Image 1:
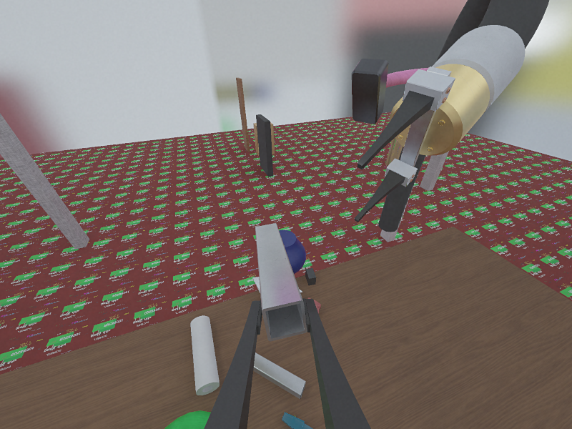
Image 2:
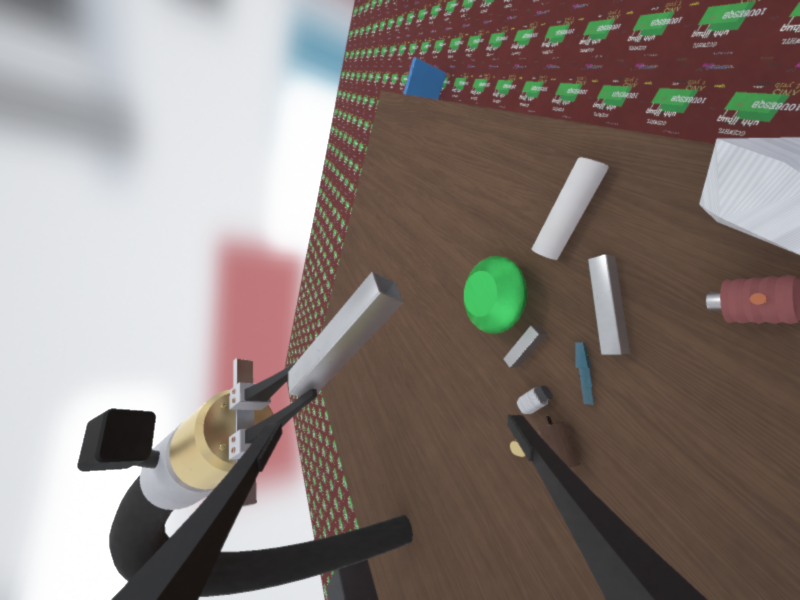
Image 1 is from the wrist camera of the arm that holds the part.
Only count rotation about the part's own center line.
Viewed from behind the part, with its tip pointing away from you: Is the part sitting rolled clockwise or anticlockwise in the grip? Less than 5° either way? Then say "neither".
anticlockwise
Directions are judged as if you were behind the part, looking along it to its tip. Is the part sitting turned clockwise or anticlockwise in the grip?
anticlockwise
